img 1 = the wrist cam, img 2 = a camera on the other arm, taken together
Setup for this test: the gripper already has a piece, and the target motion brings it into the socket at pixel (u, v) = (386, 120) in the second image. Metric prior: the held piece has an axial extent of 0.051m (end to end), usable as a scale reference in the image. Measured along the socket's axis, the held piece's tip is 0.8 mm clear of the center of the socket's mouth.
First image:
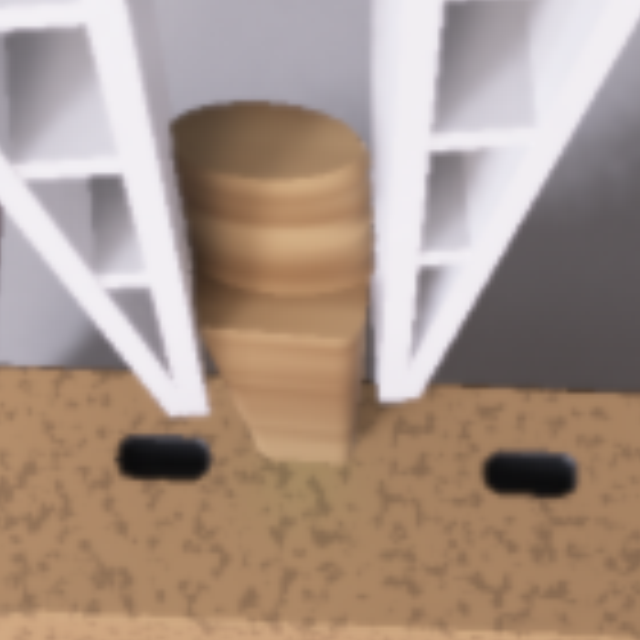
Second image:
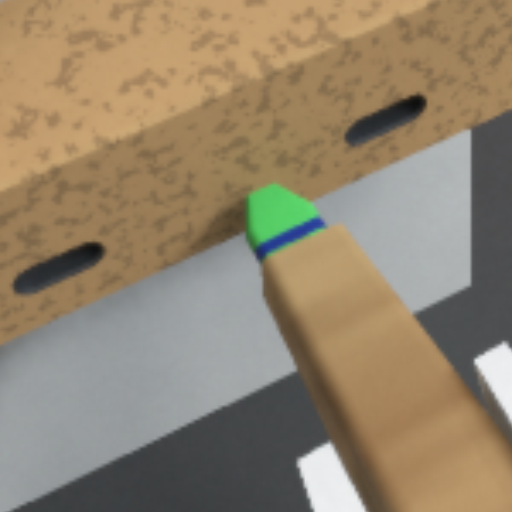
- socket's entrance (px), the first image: (163, 457)
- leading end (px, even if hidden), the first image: (315, 451)
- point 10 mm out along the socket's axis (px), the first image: (152, 414)
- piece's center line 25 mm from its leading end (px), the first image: (293, 323)
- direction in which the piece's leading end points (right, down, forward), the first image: [0.05, 0.20, 0.98]
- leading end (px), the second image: (261, 192)
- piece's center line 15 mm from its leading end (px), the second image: (353, 343)
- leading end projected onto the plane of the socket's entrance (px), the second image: (256, 184)
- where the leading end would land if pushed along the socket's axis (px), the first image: (315, 454)

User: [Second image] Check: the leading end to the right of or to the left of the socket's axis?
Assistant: left

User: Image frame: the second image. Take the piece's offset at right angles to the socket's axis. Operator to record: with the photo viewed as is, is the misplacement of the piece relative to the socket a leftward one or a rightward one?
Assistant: Leftward

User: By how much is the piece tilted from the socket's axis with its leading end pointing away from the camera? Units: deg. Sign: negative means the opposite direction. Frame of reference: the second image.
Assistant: -1

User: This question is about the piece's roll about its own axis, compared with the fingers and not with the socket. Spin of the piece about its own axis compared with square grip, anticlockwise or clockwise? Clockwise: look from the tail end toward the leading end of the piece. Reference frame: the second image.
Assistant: clockwise

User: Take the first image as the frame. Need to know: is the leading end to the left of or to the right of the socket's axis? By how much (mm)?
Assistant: right, 11.5 mm

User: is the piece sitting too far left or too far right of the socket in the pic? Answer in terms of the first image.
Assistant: too far right

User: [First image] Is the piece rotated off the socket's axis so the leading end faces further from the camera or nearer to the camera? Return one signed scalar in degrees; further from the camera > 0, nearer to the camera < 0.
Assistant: -1
